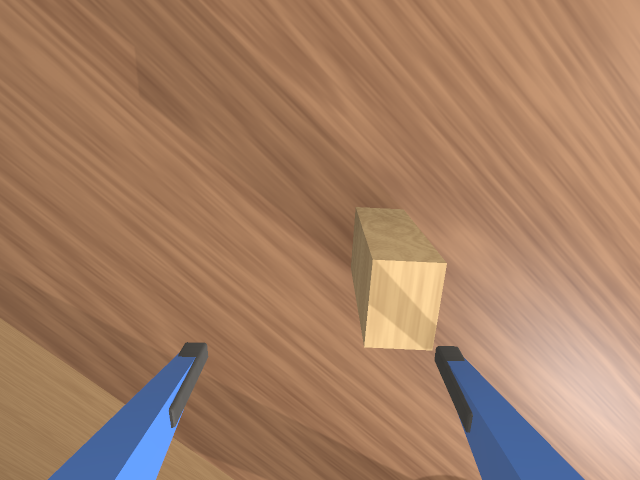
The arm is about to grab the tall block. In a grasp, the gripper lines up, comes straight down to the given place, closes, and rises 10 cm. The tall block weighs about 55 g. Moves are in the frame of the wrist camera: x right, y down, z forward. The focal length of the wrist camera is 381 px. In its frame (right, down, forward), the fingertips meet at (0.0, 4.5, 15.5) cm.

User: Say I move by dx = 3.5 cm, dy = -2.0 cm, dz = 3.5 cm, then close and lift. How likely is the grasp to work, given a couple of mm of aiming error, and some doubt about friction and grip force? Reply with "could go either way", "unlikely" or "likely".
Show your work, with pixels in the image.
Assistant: Open fingertips: (298, 288) and (483, 291)
Their height above the table: 4.6 cm
Way in: clear.
The fingers overlap it by 3.7 cm from their tips.
Width at the pads: 2.7 cm
Once gripped, the pads press on it head-on.
Weight: about 55 g
Center of mass: (387, 266), 1.1 cm horizontally from the middle of where it's gripped
The pads can hold that.
Answer: likely
